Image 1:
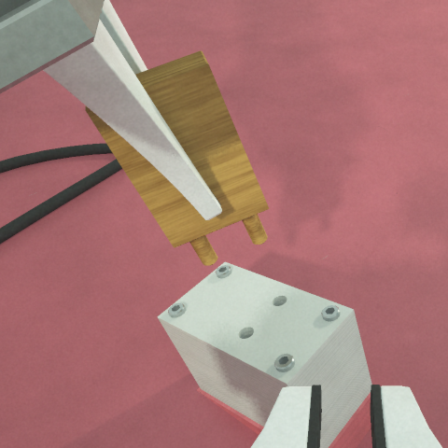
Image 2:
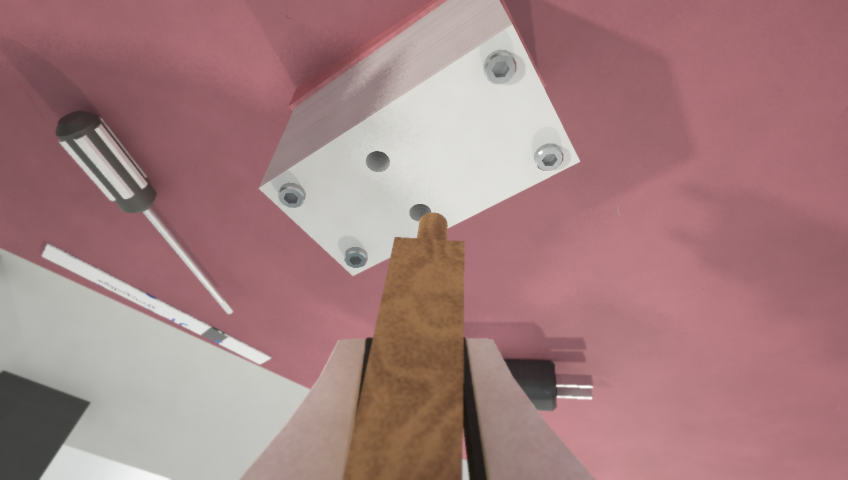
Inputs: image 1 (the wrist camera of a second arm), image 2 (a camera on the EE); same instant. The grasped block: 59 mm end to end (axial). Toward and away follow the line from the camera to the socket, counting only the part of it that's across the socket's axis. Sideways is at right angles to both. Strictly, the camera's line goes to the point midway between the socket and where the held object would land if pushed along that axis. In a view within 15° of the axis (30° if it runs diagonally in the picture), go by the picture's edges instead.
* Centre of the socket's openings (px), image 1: (263, 316)
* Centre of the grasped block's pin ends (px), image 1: (235, 250)
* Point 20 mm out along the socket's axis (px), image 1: (245, 272)
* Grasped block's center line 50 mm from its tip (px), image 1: (162, 110)
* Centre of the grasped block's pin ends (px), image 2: (432, 259)
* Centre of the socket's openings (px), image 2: (400, 188)
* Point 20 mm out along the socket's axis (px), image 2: (397, 244)
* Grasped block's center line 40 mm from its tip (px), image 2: (412, 462)
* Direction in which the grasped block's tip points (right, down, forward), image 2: [0.08, -0.60, 0.80]
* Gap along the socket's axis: 24.7 mm
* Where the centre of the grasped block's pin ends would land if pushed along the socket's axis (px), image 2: (428, 187)
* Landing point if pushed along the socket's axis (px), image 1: (258, 305)

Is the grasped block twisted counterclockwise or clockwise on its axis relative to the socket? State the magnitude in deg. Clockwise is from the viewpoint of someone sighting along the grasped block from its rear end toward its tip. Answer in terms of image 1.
Clockwise, 34.0°

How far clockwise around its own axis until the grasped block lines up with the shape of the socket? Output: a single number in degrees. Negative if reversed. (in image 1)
-34.0

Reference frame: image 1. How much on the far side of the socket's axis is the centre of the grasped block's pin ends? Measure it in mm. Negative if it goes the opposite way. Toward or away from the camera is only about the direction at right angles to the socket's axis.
6.8

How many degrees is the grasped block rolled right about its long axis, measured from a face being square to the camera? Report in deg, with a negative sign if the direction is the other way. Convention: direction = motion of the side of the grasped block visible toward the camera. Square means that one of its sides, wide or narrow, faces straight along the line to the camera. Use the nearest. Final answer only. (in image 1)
-5.3

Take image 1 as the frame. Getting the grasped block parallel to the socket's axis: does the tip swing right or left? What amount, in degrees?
Left, 4.0°

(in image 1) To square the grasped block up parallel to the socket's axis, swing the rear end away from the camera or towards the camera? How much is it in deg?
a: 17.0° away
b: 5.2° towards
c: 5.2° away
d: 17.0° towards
c

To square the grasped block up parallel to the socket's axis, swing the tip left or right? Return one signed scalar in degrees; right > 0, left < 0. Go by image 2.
-5.4

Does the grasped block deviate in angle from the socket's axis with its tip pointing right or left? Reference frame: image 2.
Right
